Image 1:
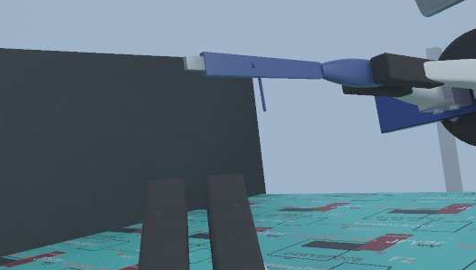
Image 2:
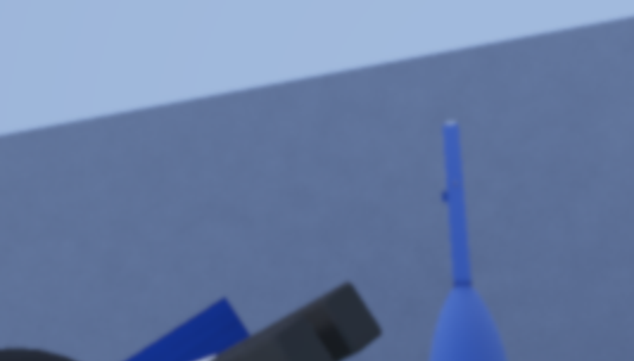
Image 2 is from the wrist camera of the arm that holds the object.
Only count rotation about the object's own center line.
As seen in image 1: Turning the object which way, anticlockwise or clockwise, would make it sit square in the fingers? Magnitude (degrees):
0 degrees
